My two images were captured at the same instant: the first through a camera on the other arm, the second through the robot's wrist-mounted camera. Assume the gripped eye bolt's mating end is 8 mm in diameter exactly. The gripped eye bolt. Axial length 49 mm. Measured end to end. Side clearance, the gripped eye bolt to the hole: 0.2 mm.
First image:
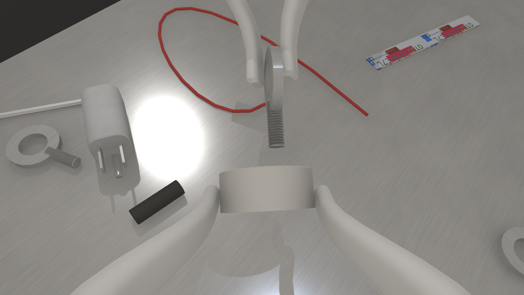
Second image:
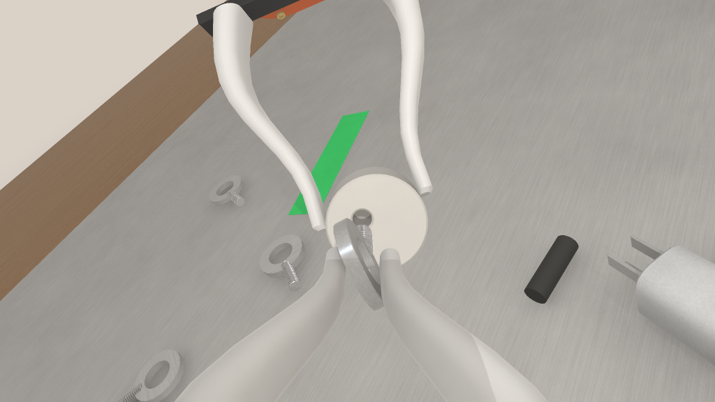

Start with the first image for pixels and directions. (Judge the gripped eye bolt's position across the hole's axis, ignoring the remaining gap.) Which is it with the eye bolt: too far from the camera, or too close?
Too far from the camera, 2.5 mm.
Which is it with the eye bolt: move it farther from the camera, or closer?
Move it closer to the camera, 2.5 mm.
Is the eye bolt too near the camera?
No
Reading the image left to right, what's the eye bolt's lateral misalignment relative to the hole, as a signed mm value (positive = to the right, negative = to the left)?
+0.8 mm
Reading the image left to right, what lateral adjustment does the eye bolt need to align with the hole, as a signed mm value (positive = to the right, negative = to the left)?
-0.8 mm
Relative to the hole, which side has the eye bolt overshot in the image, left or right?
Right
